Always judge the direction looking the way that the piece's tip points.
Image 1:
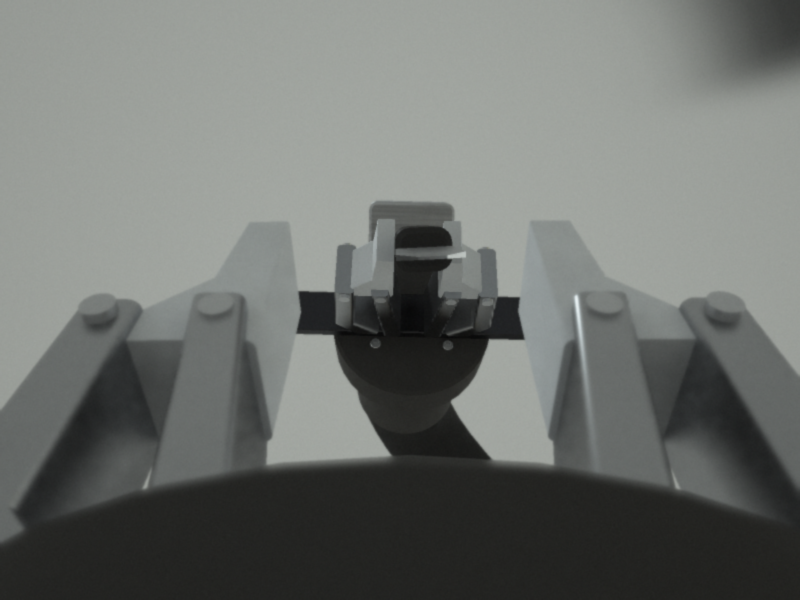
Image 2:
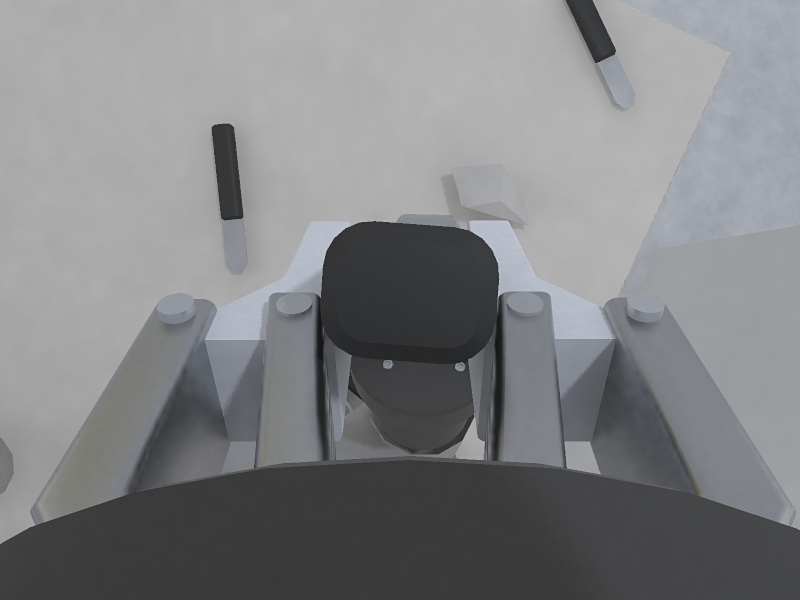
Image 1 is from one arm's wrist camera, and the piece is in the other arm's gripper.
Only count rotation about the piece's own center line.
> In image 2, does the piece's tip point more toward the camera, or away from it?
Away

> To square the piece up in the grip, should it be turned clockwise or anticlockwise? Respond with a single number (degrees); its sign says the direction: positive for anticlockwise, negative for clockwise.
5

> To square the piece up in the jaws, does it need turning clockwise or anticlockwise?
Anticlockwise
